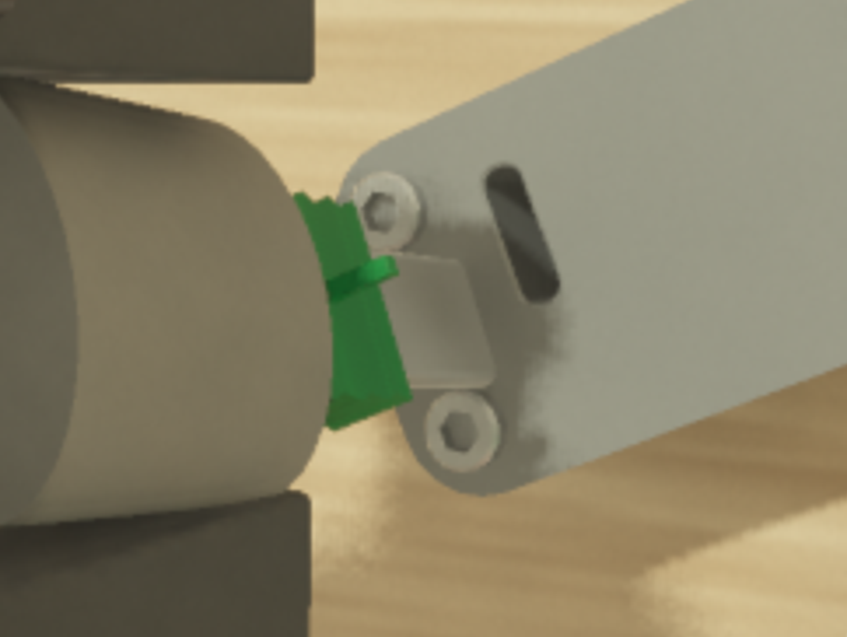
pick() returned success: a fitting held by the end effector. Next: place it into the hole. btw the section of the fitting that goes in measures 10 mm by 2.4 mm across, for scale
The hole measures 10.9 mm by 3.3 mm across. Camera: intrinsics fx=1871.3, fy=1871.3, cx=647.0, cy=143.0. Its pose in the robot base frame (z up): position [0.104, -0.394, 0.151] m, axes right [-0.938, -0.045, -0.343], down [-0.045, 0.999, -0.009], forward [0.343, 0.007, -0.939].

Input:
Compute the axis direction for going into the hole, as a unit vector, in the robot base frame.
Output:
[0.00, 0.00, -1.00]

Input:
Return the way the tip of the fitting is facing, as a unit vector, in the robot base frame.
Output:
[-0.06, 0.11, -0.99]

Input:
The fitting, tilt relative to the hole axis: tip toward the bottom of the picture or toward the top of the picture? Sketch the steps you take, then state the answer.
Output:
Tip at [467, 324]
30 mm back along its center line: [230, 307]
If it were straight, that would be at [250, 364]
The difference has a component of 59.7 px toward the top of the picture
At about 16.67 px/mm, that's 59.7 / 16.67 = 3.6 mm
Its rear end leans asin(3.6 / 30) = 7° that way, so its tip points toward the bottom of the picture
=> down

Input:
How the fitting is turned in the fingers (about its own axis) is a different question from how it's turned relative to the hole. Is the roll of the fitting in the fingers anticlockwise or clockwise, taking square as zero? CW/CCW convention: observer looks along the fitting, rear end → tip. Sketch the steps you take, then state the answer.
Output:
Across its tip, its midline runs from [449, 265] to [486, 383]
Square in the fingers, that would run from [471, 260] to [463, 387]
So it's rolled about 24° anticlockwise
=> anticlockwise

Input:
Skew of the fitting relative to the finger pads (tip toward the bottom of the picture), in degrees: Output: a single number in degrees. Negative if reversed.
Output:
+7

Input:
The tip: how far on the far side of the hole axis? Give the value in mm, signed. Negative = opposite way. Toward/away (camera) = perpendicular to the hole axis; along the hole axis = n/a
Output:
+4.1

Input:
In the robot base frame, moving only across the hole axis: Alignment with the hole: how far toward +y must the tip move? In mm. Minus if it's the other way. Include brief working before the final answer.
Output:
Move toward the bottom of the picture ≈ -6.1 mm, along [-0.20, 0.98, 0.00]
Move further from the camera ≈ -4.1 mm, along [0.98, 0.20, 0.00]
y: -6.1 × 0.98 + -4.1 × 0.2 = -6.8 mm
=> -6.8

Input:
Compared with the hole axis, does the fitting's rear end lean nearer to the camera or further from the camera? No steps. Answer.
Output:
further

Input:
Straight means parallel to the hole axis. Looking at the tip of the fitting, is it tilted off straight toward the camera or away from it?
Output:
Toward

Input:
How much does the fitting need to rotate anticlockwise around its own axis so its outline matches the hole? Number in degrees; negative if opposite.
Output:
0

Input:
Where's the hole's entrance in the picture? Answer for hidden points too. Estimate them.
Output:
[519, 235]

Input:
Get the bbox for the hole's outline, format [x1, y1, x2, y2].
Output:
[482, 167, 558, 303]

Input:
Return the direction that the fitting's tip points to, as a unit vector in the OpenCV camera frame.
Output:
[0.39, 0.12, 0.91]

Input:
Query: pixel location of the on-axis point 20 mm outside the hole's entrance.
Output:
[395, 246]

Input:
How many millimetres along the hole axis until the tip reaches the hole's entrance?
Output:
2.5 mm

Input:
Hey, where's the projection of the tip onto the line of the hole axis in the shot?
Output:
[506, 236]

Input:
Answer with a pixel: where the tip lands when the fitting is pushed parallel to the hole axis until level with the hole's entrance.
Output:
[481, 321]
